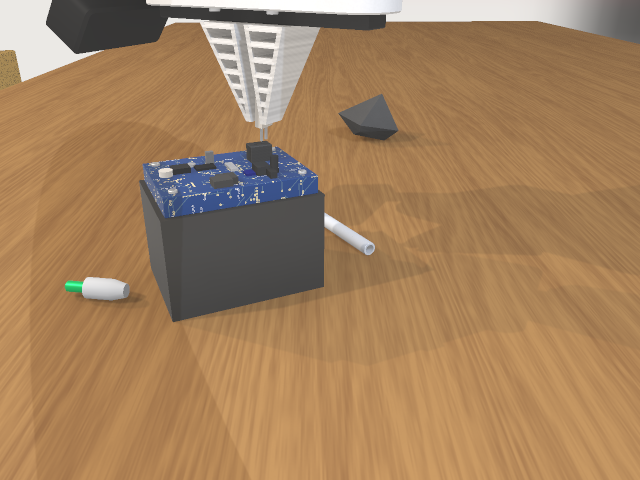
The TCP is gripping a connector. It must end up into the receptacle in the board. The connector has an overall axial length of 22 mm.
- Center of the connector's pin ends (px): [263, 139]
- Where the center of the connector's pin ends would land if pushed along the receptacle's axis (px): [263, 143]
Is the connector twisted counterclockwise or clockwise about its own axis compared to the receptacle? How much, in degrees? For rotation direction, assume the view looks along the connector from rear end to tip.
Hard to tell from this view: somewhere between 5° counterclockwise and 55° counterclockwise. I'd look again from closer, or from another side.
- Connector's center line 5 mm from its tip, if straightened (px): [263, 129]
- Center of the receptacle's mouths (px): [258, 143]
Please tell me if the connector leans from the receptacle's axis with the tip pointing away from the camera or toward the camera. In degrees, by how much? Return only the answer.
Away, 8°
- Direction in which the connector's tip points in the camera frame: [-0.05, 0.84, 0.54]
